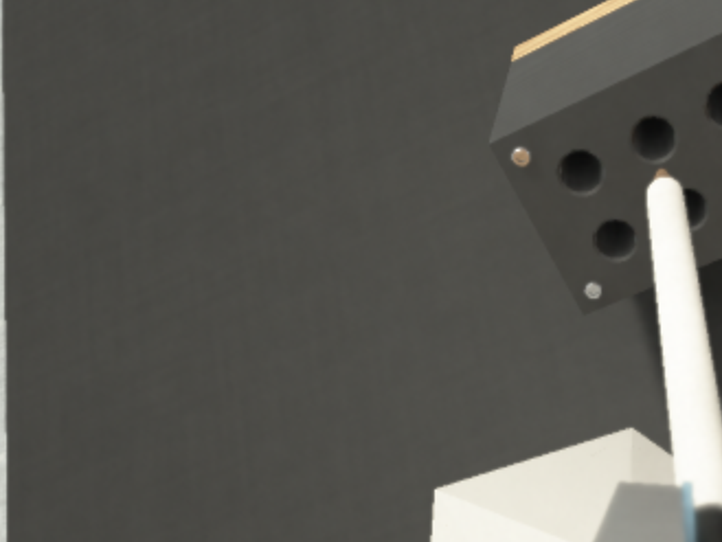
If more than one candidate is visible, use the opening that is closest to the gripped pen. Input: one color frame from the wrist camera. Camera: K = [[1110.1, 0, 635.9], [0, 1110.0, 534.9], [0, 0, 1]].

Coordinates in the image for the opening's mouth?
(653, 139)
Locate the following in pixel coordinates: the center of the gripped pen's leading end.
(660, 166)
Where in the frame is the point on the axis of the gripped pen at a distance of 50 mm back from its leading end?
(673, 261)
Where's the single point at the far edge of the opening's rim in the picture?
(654, 161)
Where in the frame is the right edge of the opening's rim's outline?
(675, 139)
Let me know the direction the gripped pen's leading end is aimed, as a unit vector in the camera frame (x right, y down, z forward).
[-0.03, -0.61, 0.79]
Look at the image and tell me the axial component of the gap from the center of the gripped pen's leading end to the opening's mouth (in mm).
7.6 mm
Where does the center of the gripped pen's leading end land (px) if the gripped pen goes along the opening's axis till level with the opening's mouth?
(660, 153)
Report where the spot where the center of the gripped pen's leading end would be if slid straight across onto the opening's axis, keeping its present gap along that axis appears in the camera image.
(654, 152)
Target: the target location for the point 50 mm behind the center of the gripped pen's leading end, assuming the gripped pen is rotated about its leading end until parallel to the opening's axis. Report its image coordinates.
(664, 272)
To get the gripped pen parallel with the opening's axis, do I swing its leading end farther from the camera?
no
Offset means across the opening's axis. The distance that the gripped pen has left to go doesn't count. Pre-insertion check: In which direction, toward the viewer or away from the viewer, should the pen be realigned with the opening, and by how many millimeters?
Toward the viewer, 3.2 mm
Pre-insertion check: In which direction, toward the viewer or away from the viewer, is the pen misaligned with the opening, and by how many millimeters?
Away from the viewer, 3.2 mm
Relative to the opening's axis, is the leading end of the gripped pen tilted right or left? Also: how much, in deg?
left, 2 degrees
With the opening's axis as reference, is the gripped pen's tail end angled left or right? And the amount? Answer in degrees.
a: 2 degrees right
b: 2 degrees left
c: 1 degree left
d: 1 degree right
a
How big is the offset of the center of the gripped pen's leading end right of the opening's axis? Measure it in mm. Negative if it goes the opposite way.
1.4
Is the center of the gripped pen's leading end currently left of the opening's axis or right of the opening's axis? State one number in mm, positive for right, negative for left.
1.4
